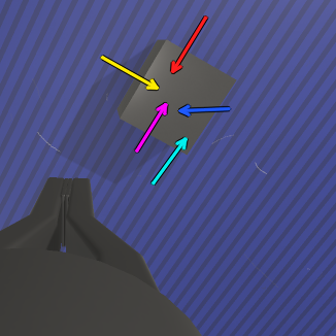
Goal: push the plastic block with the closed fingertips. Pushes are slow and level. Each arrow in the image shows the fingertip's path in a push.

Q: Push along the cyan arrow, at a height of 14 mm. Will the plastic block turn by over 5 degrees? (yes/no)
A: yes
